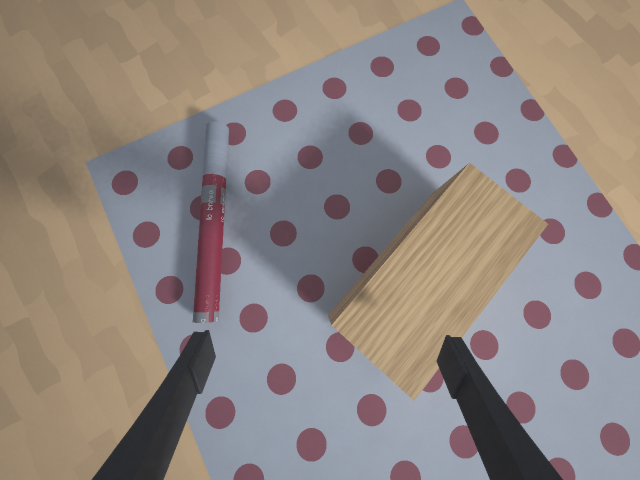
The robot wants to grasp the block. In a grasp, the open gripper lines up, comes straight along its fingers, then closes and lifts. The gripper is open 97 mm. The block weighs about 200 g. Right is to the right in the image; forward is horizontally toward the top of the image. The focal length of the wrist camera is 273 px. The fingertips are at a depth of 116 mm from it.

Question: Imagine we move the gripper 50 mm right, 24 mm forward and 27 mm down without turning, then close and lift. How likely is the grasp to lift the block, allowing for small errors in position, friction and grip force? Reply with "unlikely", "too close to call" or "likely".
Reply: unlikely

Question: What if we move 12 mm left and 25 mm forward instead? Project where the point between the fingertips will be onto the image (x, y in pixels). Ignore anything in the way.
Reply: (298, 287)

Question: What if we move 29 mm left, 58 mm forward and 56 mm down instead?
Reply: (279, 236)

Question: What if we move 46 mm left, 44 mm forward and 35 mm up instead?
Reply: (188, 226)

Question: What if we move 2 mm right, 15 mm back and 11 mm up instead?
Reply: (333, 393)
